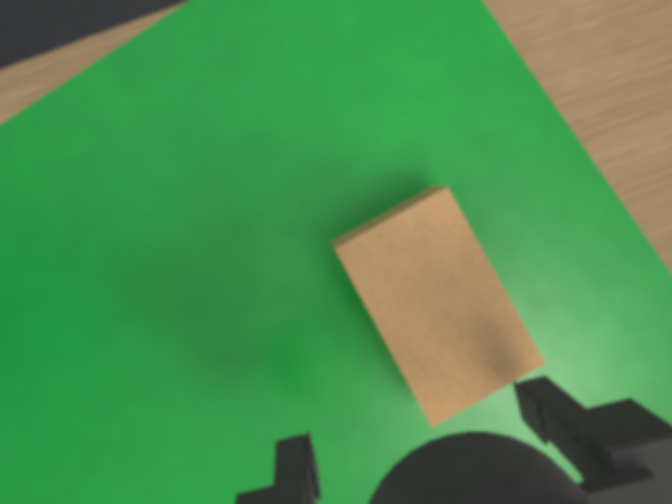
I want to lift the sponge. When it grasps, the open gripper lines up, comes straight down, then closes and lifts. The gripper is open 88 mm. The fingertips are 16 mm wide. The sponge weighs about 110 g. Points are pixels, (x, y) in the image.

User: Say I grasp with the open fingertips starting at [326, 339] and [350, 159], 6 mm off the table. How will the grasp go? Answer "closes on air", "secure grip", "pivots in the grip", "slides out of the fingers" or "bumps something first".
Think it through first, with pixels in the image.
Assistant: Way in: clear.
The fingers overlap it by 20 mm from their tips.
They meet a corner or a slope.
That's too steep for friction to hold.
Answer: slides out of the fingers
